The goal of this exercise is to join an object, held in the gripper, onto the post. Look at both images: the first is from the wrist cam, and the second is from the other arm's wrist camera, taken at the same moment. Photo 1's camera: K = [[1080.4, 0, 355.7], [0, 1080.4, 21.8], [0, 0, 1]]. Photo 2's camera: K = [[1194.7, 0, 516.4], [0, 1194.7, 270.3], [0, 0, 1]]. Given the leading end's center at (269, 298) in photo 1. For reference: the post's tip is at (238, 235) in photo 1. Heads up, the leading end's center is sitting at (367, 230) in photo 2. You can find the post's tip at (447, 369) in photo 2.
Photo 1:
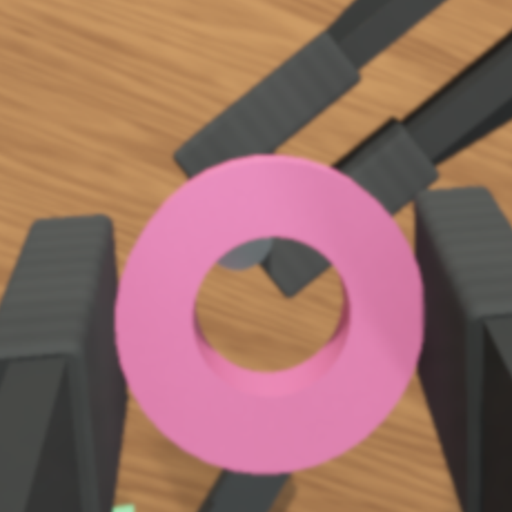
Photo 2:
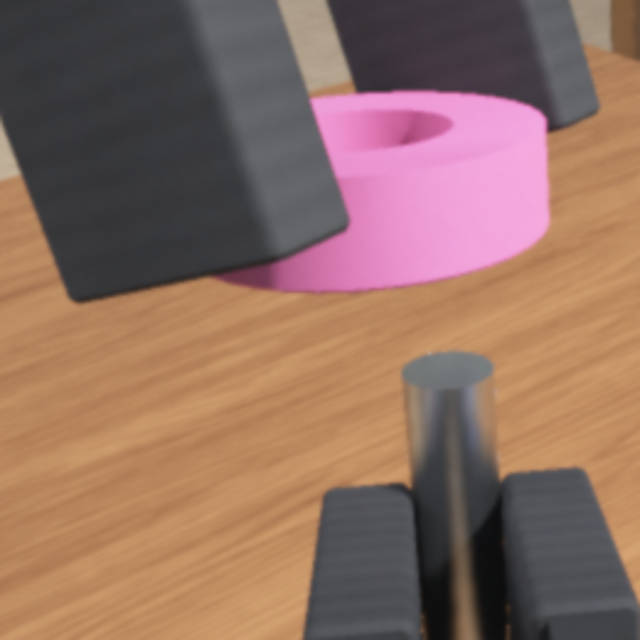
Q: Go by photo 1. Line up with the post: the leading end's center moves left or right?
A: left

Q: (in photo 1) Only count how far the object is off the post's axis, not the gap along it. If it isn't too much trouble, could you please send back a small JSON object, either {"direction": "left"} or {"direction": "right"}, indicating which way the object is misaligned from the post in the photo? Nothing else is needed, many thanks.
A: {"direction": "right"}

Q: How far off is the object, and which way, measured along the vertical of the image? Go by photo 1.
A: 4.6 mm toward the bottom

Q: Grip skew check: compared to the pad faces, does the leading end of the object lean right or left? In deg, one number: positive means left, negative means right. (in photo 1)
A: 0
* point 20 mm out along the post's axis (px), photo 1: (238, 265)
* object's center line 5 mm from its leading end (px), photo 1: (271, 308)
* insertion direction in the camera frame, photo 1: [-0.11, 0.05, 0.99]
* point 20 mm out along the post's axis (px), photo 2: (430, 135)
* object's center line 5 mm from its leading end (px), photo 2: (362, 170)
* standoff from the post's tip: 12.5 mm
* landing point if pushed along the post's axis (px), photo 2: (380, 373)
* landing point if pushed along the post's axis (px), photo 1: (266, 276)
